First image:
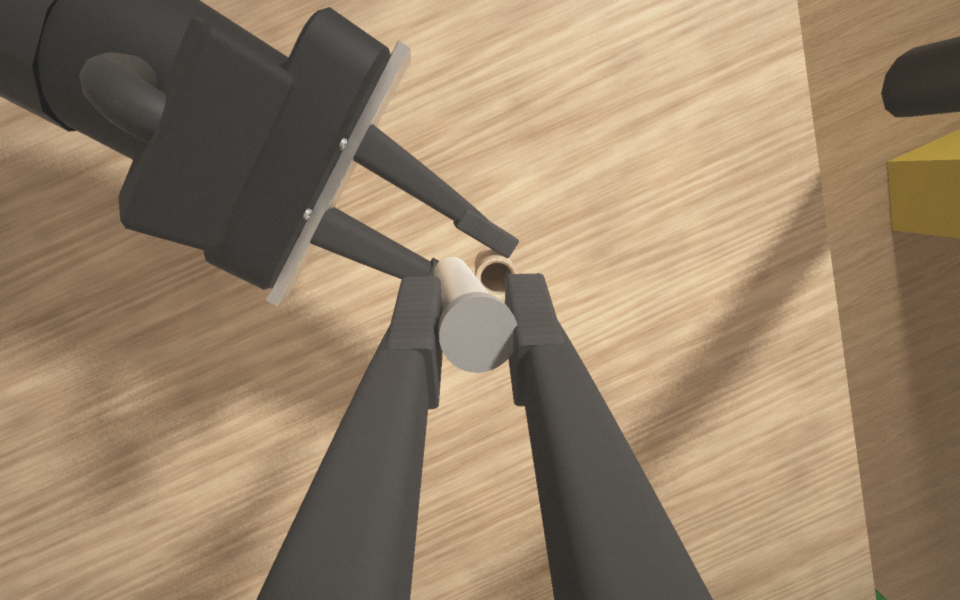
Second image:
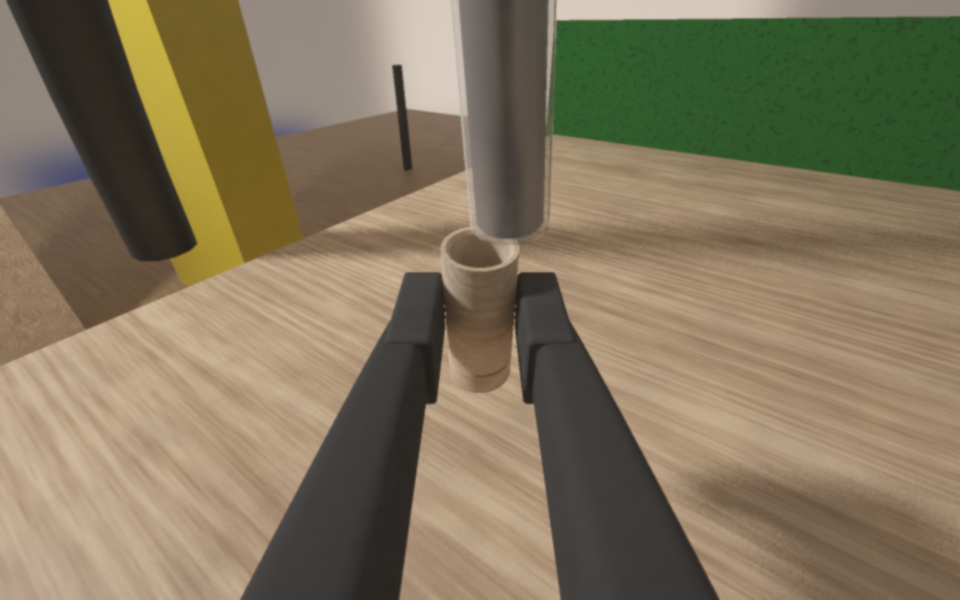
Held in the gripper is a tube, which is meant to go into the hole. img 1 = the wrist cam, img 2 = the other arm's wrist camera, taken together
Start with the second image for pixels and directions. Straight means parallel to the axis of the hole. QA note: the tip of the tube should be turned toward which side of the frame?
Left
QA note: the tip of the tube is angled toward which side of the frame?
Right
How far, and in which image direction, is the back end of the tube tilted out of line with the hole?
4° to the left
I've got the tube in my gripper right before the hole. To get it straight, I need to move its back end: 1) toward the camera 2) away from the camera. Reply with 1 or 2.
1
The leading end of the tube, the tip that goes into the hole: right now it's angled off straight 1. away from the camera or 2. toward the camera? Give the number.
2
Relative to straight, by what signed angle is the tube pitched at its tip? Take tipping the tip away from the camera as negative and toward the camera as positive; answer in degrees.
+5°
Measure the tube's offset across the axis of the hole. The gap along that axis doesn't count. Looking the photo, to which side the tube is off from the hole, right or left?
Right
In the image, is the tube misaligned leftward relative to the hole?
No
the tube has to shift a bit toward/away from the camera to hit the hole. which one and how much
away, 21.0 mm
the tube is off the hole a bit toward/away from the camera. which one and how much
toward, 21.0 mm
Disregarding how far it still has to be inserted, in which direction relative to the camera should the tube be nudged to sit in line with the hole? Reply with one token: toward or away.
away
